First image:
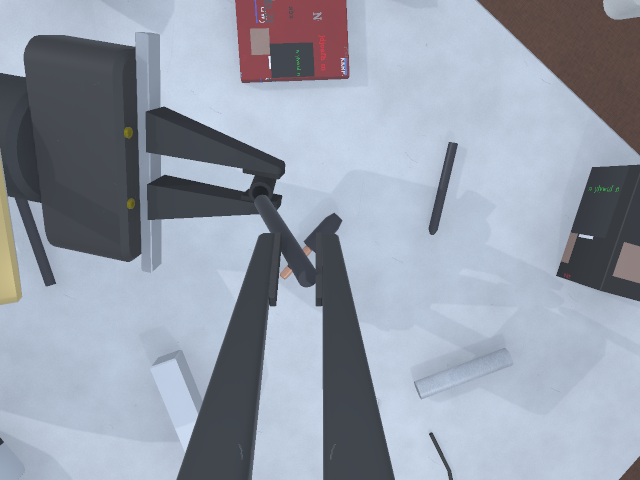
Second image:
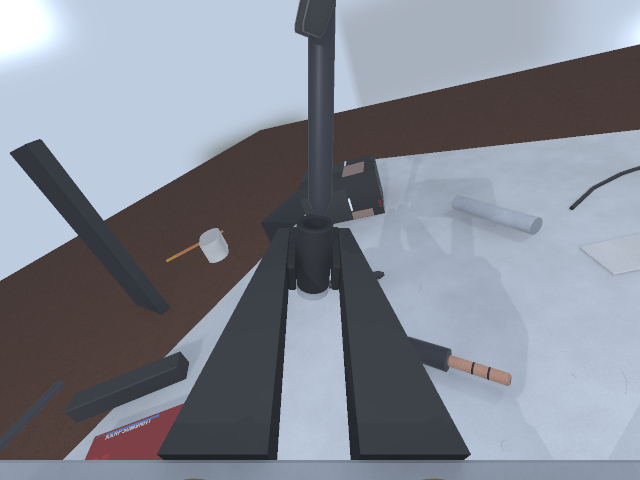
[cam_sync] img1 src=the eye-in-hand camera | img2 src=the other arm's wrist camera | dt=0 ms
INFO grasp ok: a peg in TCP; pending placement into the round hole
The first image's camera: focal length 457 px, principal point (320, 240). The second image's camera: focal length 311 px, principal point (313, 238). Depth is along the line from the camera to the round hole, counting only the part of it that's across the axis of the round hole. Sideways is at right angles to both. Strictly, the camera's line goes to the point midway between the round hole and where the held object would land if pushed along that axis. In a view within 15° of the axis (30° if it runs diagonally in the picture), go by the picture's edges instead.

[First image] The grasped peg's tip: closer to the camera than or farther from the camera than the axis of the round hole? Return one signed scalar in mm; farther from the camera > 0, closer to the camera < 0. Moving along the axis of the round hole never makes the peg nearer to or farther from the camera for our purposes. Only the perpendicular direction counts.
1.3
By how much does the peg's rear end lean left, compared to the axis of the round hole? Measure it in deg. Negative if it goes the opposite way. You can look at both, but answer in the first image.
-18.9
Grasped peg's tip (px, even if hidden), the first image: (259, 198)
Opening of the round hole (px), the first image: (260, 193)
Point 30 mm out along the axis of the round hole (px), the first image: (251, 220)
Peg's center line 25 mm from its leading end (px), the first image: (273, 221)
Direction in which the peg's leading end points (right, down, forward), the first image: [-0.33, -0.44, 0.83]
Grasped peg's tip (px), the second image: (319, 215)
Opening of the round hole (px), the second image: (315, 222)
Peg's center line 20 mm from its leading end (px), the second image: (320, 143)
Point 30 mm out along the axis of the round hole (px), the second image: (318, 114)
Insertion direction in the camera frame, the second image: [-0.03, 0.84, 0.54]
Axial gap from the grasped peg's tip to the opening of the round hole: 2.4 mm
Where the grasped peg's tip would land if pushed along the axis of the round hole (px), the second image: (319, 222)
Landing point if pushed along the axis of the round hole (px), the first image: (260, 196)
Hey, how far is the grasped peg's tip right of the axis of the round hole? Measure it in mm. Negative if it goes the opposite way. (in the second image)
1.4
